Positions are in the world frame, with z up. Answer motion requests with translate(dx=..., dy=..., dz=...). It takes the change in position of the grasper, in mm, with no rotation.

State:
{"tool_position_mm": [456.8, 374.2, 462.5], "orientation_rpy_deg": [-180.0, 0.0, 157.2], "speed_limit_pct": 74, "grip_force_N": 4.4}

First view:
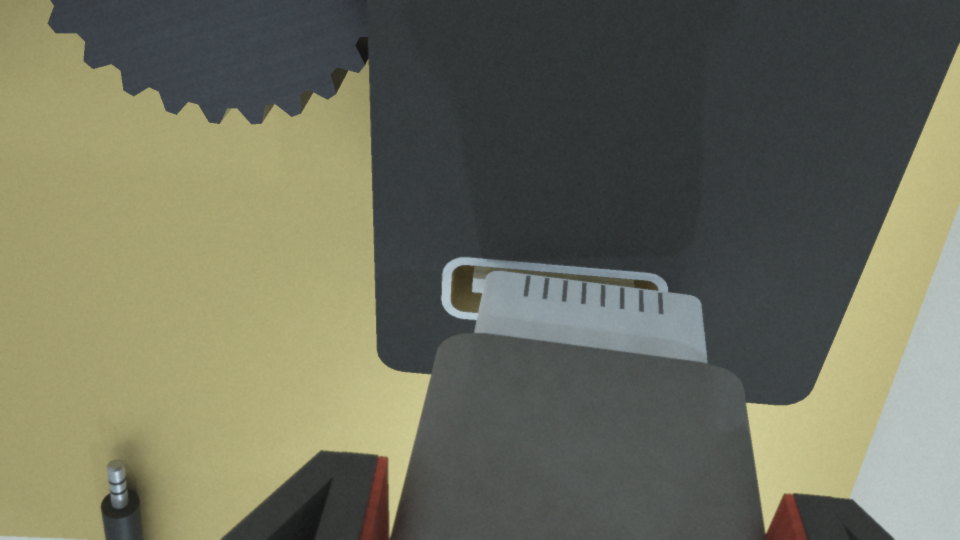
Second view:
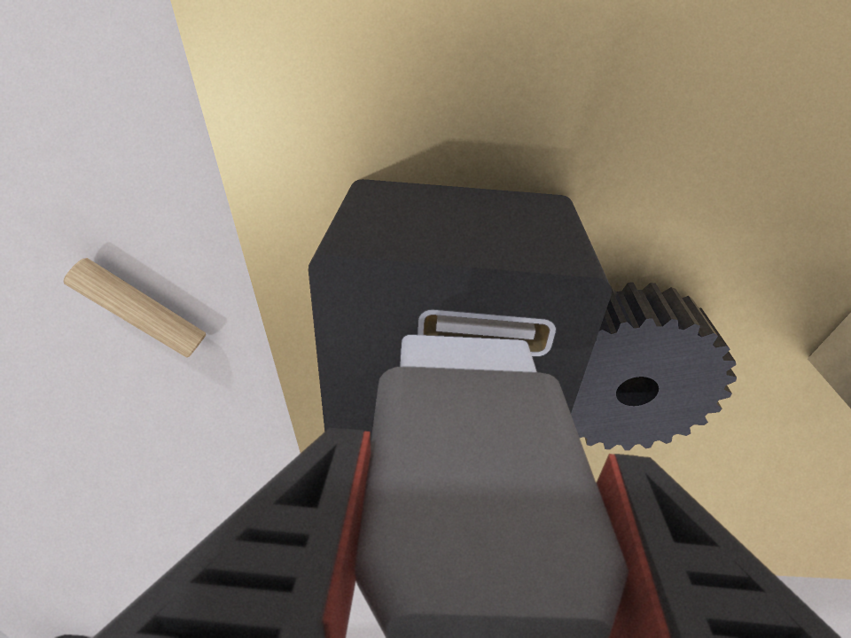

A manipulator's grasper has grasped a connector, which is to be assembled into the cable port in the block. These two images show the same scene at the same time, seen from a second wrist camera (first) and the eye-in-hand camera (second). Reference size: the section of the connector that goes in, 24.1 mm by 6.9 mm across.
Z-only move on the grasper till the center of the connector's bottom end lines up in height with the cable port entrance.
translate(dx=0.0, dy=0.0, dz=-3.5)
